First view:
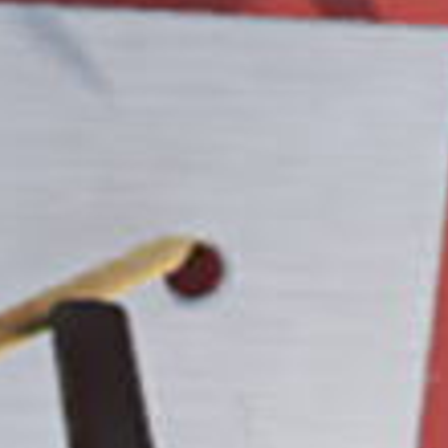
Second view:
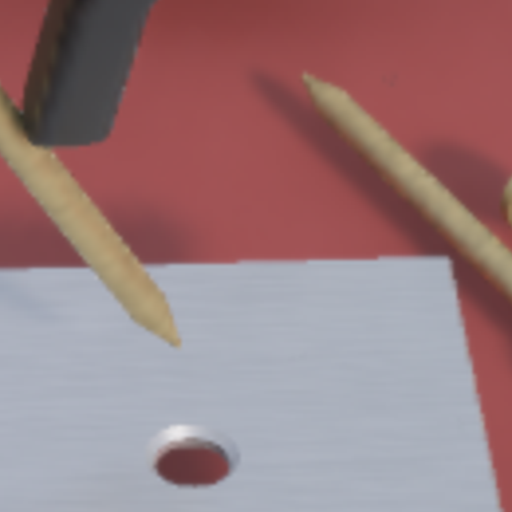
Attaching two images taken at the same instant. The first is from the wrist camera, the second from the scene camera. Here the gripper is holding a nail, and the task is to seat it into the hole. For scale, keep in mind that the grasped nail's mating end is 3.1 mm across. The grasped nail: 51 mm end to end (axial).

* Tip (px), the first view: (192, 239)
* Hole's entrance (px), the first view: (193, 273)
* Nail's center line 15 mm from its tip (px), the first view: (104, 282)
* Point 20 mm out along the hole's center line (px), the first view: (206, 339)
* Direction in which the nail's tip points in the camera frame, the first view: [0.52, -0.32, 0.79]
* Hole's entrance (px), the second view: (192, 455)
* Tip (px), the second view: (179, 346)
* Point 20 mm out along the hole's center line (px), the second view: (202, 247)
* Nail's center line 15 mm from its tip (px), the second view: (79, 220)
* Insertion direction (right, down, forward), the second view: [-0.03, 0.73, 0.68]
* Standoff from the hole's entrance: 6.6 mm
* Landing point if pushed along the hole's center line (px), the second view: (176, 413)
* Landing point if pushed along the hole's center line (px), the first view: (188, 220)

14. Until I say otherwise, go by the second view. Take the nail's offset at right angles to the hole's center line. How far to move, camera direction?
4.8 mm toward the camera.

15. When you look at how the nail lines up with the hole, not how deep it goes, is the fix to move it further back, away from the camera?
No

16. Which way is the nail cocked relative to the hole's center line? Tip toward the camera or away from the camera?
Away

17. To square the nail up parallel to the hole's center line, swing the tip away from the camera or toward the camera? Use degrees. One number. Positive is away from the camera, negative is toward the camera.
-7.0

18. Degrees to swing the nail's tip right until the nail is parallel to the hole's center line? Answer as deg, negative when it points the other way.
-30.8

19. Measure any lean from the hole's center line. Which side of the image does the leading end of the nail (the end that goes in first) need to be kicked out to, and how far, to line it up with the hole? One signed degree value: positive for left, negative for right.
30.8°
